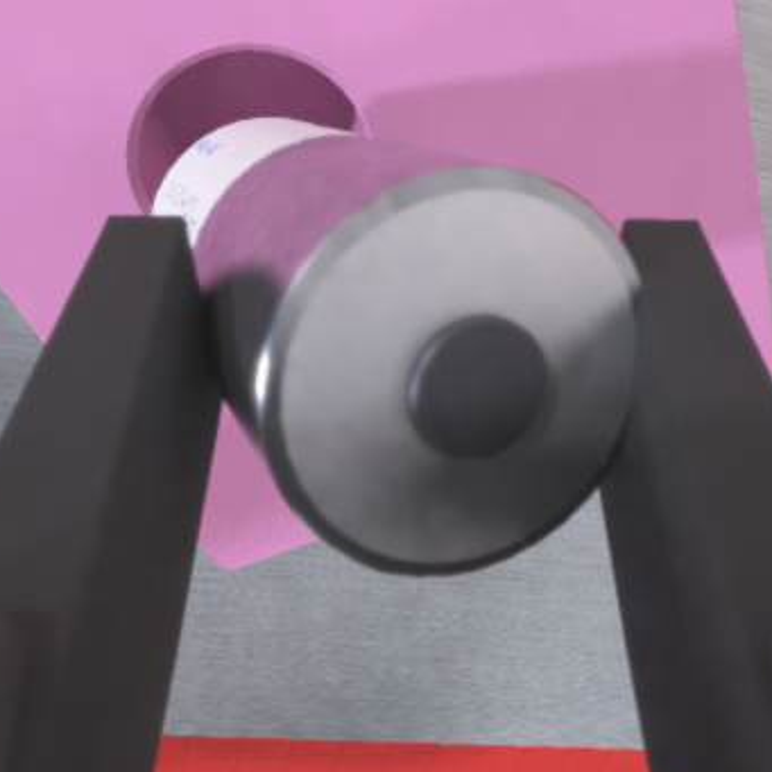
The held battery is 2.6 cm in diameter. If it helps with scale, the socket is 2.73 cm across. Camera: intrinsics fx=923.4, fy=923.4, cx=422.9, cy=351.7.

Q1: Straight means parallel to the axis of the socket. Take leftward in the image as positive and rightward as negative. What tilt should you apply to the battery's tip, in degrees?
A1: -12.9°
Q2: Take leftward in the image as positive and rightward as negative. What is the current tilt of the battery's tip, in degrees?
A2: 12.9°
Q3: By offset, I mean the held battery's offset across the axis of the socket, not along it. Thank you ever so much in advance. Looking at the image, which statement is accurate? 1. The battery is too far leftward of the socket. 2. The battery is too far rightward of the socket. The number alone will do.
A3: 2
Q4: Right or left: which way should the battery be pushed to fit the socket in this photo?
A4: It should be pushed to the left.
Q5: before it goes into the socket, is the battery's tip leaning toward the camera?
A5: no
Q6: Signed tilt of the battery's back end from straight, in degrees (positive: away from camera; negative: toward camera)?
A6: -19.0°
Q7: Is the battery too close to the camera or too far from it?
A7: Too far
